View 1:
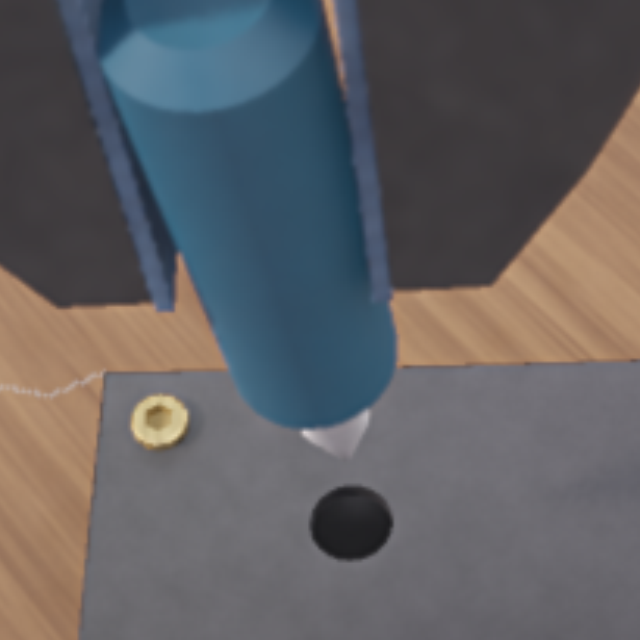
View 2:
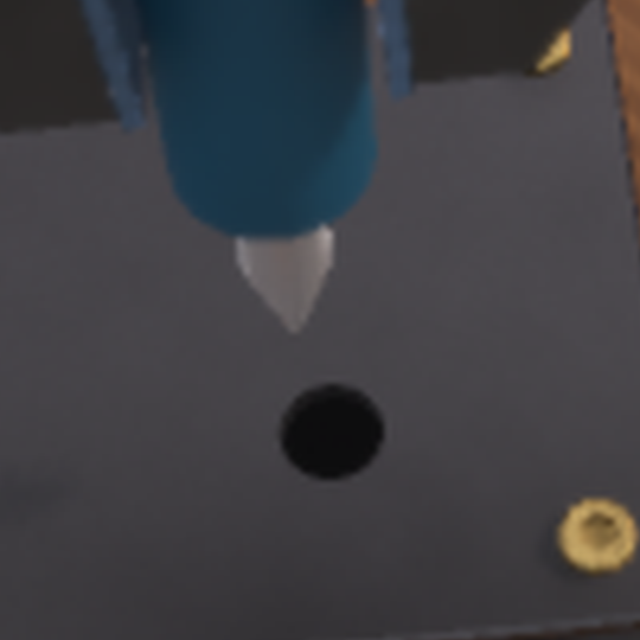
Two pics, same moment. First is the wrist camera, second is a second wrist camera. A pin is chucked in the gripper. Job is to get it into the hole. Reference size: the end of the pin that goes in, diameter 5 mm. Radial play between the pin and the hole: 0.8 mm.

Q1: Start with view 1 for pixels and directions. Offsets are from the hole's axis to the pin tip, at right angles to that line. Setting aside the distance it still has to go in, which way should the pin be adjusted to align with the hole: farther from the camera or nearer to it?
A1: Farther
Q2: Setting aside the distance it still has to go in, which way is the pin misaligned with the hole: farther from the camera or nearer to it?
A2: Nearer
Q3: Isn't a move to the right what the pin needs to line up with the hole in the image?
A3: No
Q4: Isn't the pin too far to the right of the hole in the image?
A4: Yes
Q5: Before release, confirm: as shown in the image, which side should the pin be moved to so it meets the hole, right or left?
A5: Left
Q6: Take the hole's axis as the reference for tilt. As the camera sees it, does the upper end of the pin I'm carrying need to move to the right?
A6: Yes
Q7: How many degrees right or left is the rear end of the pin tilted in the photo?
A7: 3° left.
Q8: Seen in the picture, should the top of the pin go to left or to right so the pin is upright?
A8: right
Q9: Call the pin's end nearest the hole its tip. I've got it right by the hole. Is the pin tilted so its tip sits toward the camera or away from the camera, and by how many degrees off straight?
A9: Tip away from the camera, 4°
